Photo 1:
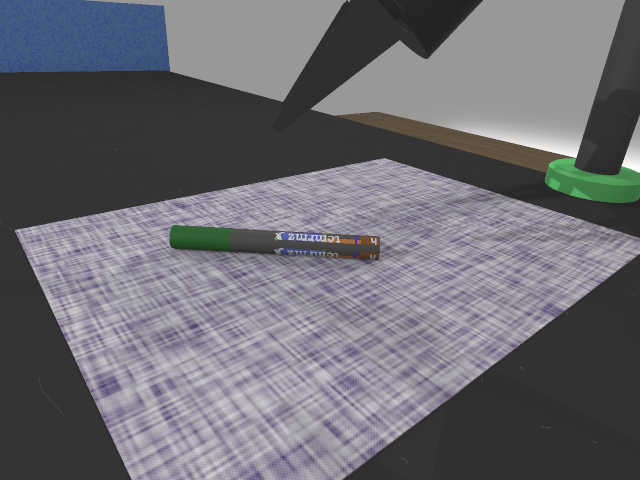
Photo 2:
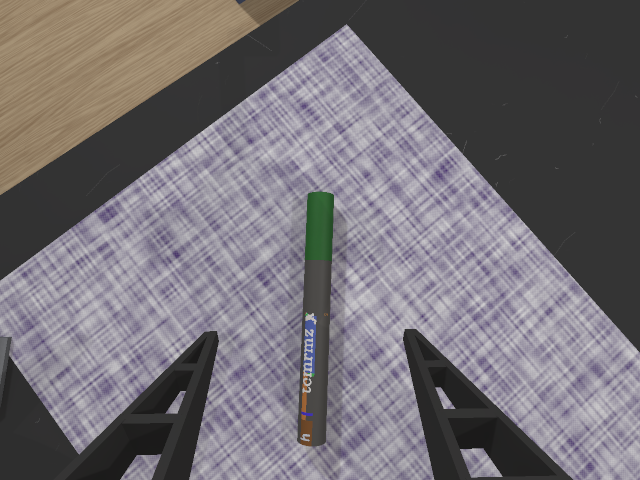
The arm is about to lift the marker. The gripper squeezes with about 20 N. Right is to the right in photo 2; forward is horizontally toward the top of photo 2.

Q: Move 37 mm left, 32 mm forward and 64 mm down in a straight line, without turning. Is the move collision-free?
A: Yes
